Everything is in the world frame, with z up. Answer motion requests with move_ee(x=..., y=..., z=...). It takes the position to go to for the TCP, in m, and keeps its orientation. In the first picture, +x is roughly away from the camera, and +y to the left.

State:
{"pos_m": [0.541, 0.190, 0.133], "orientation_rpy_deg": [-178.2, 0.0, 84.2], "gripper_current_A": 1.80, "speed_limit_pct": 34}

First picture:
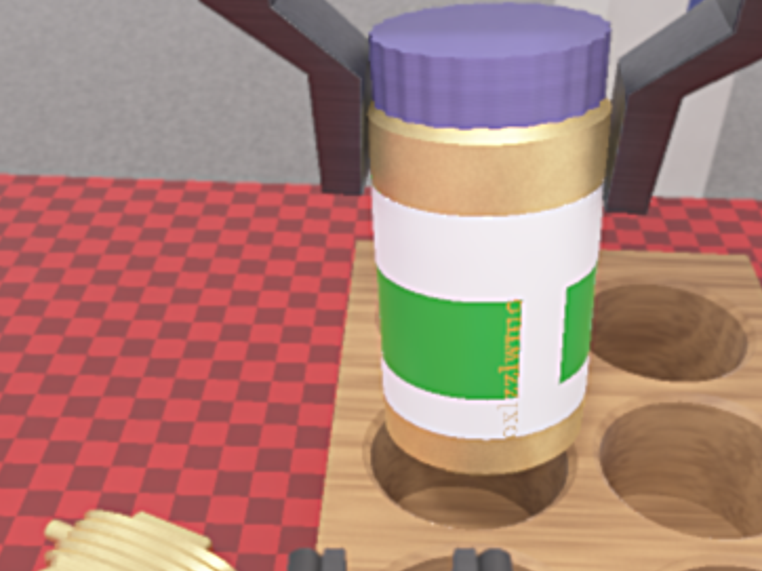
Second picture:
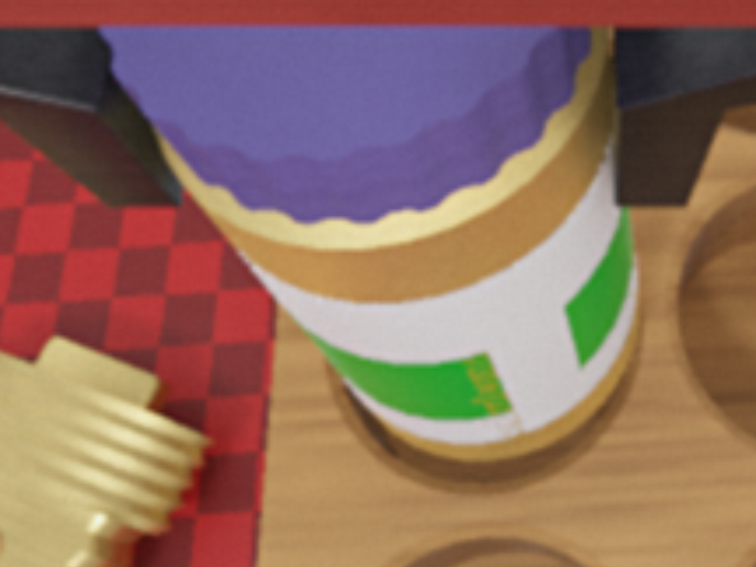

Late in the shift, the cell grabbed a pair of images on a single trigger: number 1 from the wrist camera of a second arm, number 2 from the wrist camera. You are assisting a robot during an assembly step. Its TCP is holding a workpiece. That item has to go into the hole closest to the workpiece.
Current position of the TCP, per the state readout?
[0.541, 0.190, 0.133]
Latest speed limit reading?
34%
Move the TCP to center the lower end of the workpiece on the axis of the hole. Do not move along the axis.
move_ee(x=0.542, y=0.192, z=0.133)
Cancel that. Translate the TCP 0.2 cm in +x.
move_ee(x=0.543, y=0.190, z=0.133)
